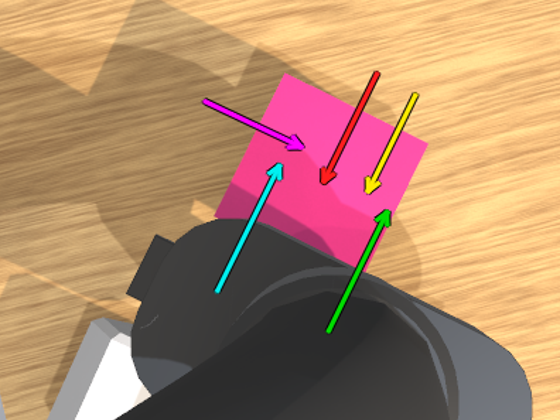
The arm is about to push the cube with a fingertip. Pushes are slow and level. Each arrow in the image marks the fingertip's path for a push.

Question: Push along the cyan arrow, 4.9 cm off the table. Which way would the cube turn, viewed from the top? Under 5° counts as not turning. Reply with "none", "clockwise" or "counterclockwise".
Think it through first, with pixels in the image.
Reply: The push goes from [217, 291] to [279, 165].
In the image, it goes mostly up.
The center of mass is at [321, 182].
The push's line passes left of the center of mass.
Pushing up, left of the center of mass, turns it clockwise.
Answer: clockwise
